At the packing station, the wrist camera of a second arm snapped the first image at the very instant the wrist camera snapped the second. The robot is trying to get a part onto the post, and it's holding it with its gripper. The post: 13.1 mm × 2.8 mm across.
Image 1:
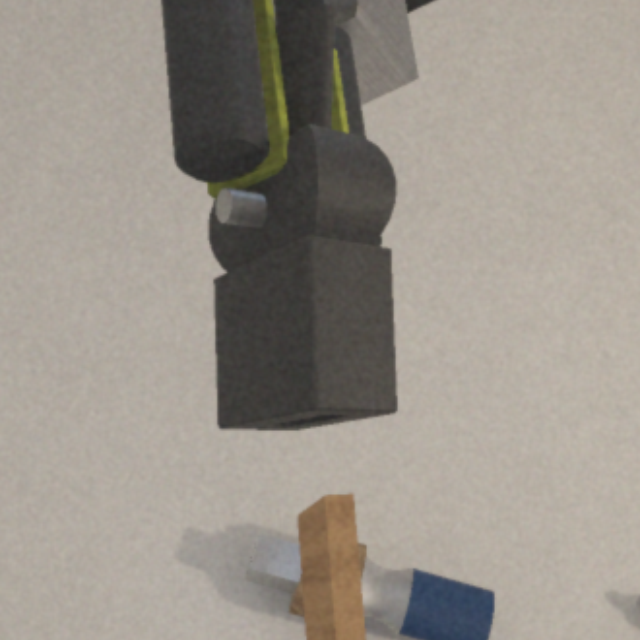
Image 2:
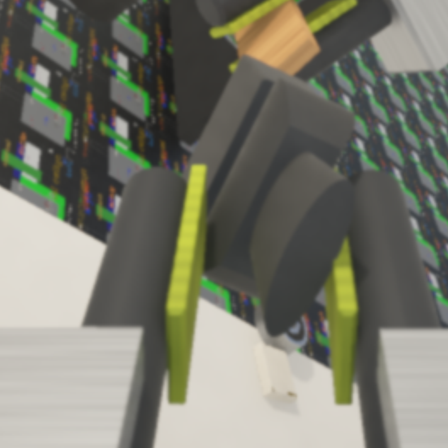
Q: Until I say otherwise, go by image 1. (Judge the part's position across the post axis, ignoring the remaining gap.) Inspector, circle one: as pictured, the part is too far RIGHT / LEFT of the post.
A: Left
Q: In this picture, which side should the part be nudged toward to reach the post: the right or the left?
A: It should be nudged toward the right.
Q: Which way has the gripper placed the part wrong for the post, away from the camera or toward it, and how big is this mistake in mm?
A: Away from the camera, 8.7 mm.
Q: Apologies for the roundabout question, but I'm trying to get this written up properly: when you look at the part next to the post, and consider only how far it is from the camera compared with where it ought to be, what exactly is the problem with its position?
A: It's too far from the camera
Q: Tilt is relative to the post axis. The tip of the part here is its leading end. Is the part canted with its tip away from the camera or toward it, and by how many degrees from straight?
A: Tip away from the camera, 7°
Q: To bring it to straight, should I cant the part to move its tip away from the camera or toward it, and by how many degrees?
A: Tip toward the camera, 7°
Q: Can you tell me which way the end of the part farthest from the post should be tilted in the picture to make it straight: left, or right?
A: Left
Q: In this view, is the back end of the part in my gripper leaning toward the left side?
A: No
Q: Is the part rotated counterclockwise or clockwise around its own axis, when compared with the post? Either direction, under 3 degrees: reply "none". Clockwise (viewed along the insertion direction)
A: counterclockwise
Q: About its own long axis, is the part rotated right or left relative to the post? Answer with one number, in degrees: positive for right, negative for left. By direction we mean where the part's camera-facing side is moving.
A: 20
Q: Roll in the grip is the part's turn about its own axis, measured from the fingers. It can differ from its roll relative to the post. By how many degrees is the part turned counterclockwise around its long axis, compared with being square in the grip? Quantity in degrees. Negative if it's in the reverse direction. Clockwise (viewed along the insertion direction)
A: -26
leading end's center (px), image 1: (303, 421)
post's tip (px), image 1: (323, 505)
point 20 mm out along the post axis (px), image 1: (308, 312)
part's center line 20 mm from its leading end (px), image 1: (297, 241)
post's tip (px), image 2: (283, 72)
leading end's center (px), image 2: (242, 133)
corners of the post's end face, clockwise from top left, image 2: (245, 94), (308, 37), (320, 50), (257, 107)
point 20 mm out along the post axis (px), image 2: (298, 118)
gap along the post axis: 10.5 mm
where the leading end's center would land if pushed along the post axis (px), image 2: (239, 108)
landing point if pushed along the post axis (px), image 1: (310, 517)
